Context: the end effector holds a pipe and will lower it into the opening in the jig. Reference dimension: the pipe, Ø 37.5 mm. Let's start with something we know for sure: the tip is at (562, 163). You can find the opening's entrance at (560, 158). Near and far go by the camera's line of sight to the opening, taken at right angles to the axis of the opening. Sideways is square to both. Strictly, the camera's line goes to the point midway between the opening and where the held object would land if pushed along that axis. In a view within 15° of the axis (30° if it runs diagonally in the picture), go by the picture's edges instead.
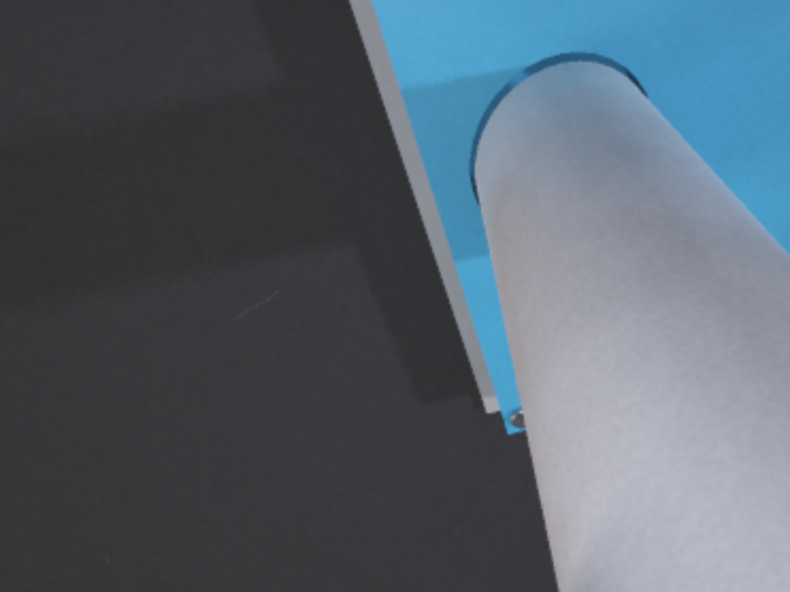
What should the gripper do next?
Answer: It's lined up and straight, so slide it straight in.
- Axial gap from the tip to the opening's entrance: 2.7 mm
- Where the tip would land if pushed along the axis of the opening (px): (560, 158)
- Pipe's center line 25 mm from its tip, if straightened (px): (585, 210)
